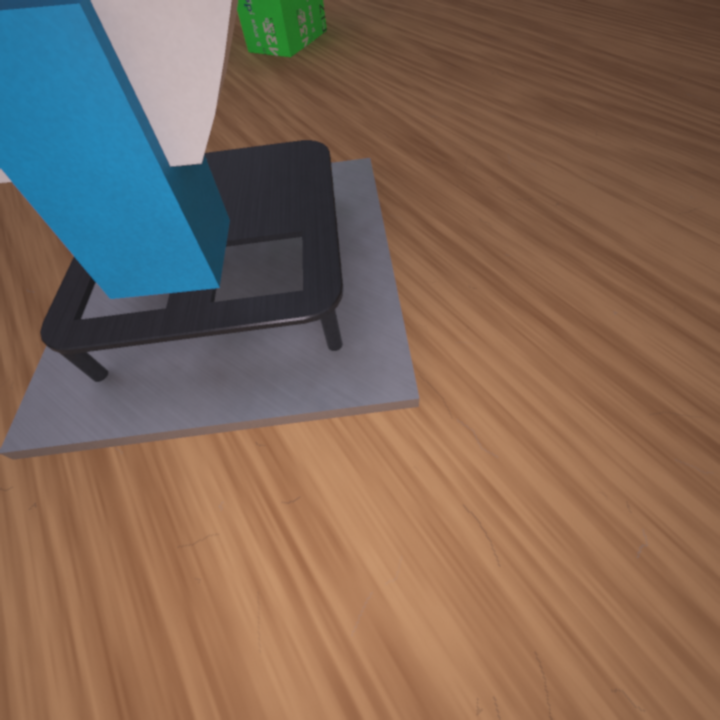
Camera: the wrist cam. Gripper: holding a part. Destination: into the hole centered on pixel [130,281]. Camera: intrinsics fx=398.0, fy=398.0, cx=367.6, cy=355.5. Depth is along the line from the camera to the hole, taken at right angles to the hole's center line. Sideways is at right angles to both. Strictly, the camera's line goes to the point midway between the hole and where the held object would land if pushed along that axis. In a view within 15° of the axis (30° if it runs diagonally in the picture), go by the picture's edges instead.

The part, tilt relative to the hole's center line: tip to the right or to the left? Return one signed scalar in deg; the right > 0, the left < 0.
-1
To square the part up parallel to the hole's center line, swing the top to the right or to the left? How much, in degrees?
left, 1 degree
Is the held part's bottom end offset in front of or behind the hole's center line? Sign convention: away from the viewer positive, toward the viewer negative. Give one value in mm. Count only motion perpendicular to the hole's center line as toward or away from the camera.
-31
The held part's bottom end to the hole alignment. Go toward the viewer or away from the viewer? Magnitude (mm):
away, 31 mm
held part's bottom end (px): (174, 256)
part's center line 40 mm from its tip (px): (53, 46)
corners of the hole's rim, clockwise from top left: (99, 257), (181, 246), (165, 308), (73, 320)
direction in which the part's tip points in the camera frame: [0.04, 0.57, 0.82]
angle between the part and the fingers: 1 degree
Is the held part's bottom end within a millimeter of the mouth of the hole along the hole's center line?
no
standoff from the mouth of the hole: 22 mm
